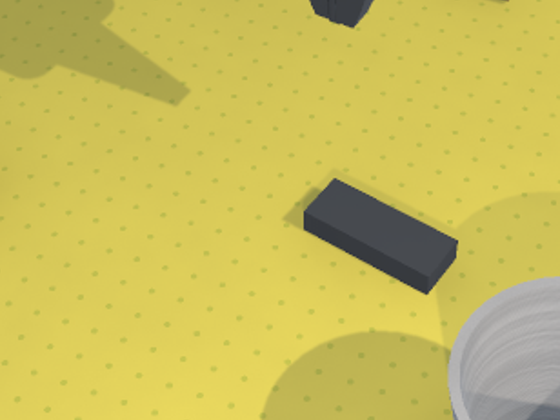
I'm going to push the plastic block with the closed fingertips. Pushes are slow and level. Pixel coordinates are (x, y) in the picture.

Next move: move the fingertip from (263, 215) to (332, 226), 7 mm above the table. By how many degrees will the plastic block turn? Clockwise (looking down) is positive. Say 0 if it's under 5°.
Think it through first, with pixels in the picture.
In the picture, it goes mostly right.
The center of mass is at (379, 235).
The push's line passes through the center of mass.
Pushing right, through the center of mass, slides it with almost no turn.
Answer: 0
